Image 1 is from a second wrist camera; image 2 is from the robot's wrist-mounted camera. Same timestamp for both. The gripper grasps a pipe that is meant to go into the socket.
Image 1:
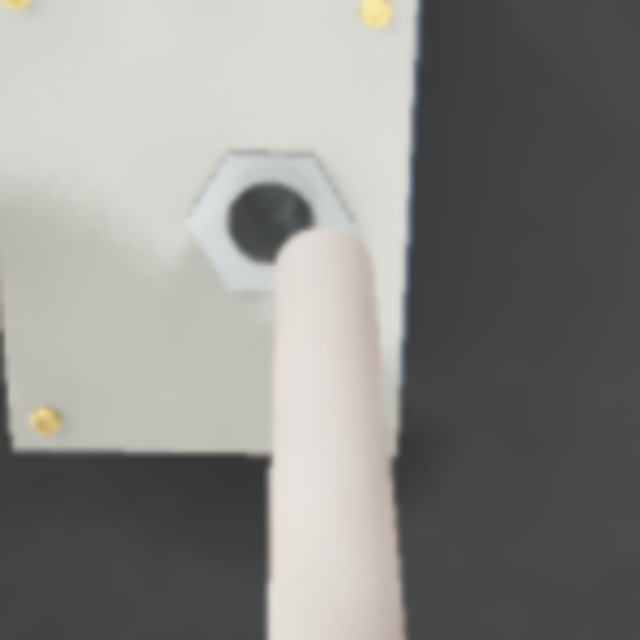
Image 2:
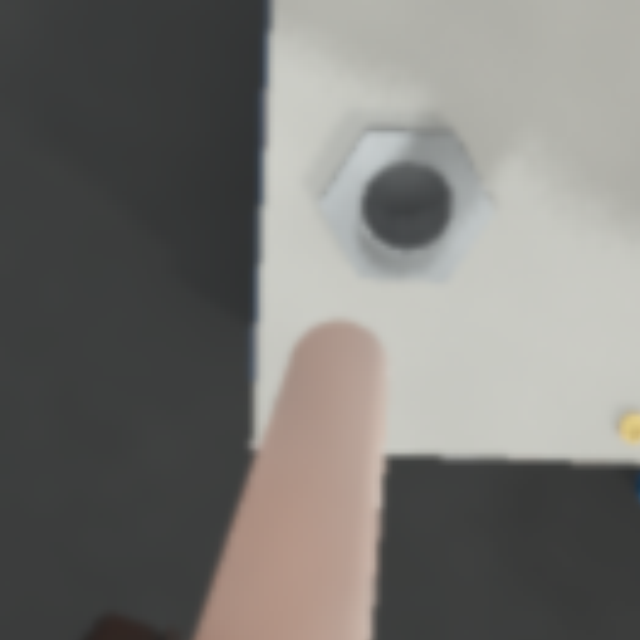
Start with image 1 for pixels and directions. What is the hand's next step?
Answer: Swing the pipe's tail end 3° left and 9° toward the camera, pivoting on its tip. Shift the pipe 7.4 mm left and 9.4 mm away from the camera. Then push it straight in.
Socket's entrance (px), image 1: (270, 225)
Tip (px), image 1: (325, 269)
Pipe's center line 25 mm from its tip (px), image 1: (329, 398)
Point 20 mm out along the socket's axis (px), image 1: (262, 282)
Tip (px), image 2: (338, 370)
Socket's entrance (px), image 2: (407, 207)
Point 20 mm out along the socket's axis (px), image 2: (411, 255)
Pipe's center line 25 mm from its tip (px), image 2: (326, 430)
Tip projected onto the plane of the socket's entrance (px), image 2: (342, 268)
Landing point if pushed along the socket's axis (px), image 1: (330, 168)
